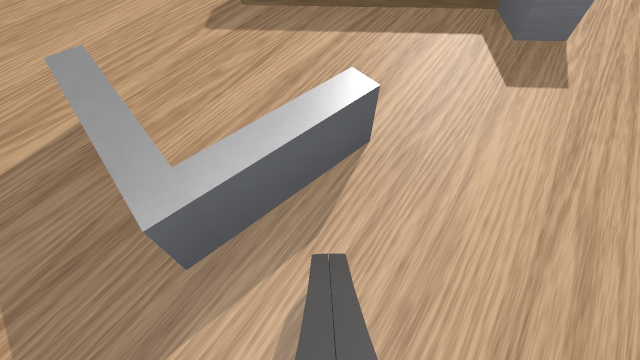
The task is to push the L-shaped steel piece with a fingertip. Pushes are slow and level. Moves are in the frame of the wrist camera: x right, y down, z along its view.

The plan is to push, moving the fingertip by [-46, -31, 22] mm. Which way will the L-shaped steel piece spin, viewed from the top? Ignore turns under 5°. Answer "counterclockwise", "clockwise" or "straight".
straight
